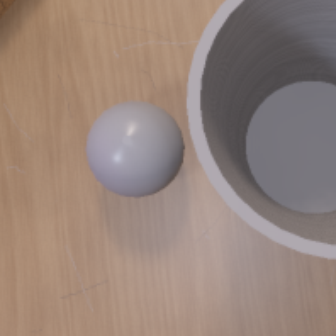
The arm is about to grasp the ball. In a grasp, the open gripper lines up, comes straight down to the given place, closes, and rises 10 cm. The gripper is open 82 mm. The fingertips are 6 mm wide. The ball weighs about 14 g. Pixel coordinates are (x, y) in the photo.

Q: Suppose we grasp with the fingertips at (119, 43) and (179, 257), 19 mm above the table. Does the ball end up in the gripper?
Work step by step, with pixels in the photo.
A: Way in: clear.
The fingers overlap it by 16 mm from their tips.
Width at the pads: 33 mm
Once gripped, the pads press on it about 15° from head-on.
Weight: about 14 g
Center of mass: (136, 149), 5 mm horizontally from the middle of where it's gripped
The pads can hold that.
Answer: Yes
